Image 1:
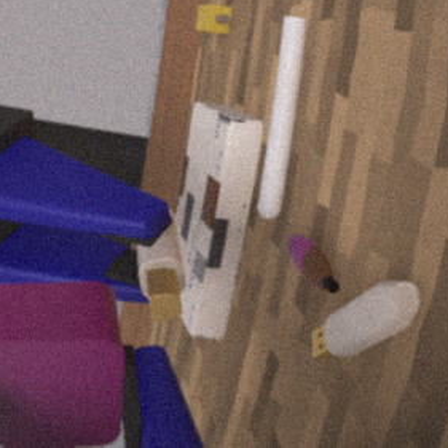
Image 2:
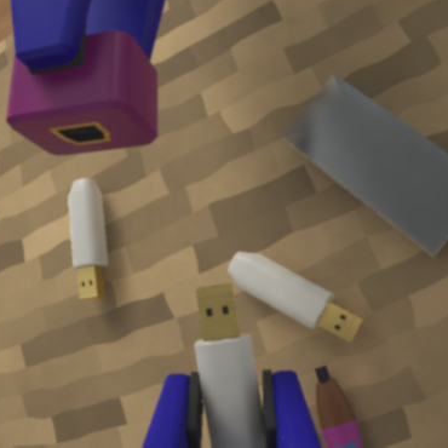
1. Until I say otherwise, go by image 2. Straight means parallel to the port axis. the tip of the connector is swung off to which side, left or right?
left

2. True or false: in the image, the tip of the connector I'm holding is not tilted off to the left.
False

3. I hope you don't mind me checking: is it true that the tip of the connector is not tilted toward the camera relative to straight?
No

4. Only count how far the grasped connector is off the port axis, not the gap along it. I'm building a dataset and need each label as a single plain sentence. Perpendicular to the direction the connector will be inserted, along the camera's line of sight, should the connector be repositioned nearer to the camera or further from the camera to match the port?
It should be repositioned nearer to the camera.

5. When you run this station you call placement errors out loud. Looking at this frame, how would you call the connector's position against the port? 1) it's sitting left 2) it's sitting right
2

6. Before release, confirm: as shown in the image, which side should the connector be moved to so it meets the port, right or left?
Left

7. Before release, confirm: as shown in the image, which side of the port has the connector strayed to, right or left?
Right
